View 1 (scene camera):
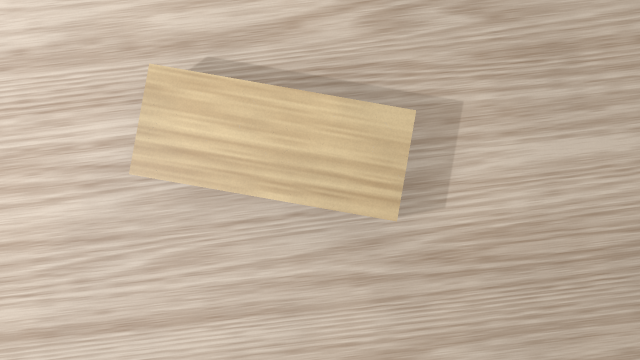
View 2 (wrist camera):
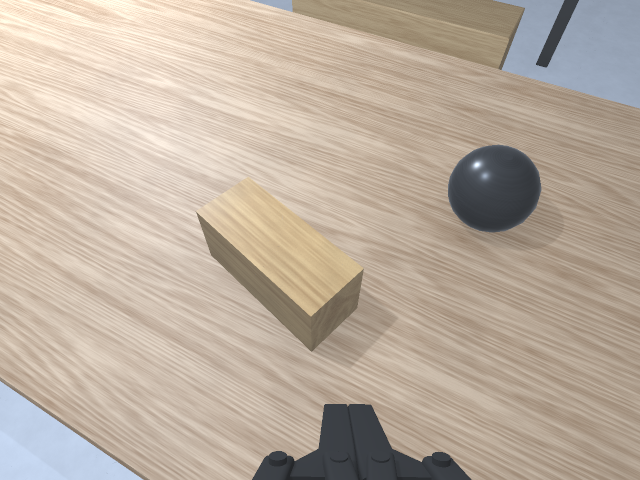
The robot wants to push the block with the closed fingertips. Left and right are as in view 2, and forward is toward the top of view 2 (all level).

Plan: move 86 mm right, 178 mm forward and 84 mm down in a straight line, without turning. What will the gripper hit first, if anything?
Nothing
